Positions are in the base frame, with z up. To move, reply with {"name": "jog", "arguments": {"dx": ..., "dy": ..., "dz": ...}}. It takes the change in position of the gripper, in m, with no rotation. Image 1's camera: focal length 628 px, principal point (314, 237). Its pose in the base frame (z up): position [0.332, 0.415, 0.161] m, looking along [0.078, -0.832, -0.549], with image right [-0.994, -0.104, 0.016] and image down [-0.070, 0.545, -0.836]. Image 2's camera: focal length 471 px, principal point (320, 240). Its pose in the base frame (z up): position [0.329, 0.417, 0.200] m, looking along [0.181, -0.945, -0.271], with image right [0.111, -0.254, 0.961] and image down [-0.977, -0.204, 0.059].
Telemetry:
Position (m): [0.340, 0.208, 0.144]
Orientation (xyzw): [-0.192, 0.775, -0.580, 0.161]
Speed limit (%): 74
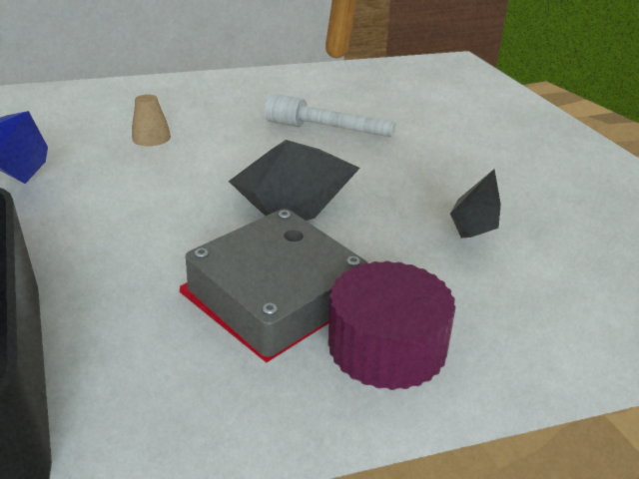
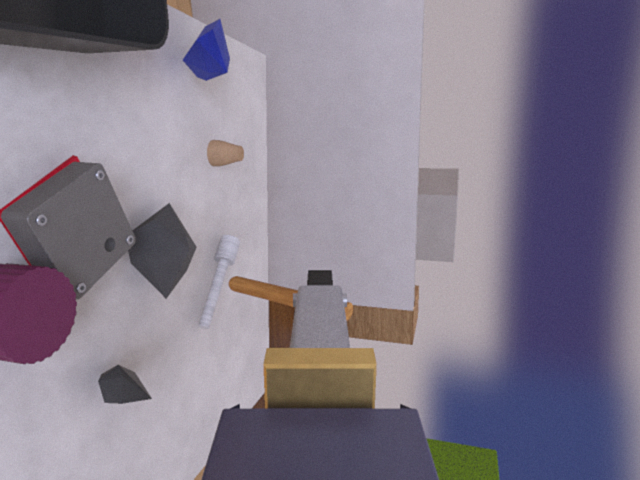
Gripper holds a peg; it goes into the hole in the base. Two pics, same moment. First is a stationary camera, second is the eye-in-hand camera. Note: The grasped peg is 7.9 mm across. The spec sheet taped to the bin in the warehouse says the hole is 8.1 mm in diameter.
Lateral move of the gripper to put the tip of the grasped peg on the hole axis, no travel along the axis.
{"name": "jog", "arguments": {"dx": 0.010, "dy": 0.005, "dz": 0.000}}

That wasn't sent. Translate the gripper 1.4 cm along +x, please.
{"name": "jog", "arguments": {"dx": 0.014, "dy": 0.000, "dz": 0.000}}
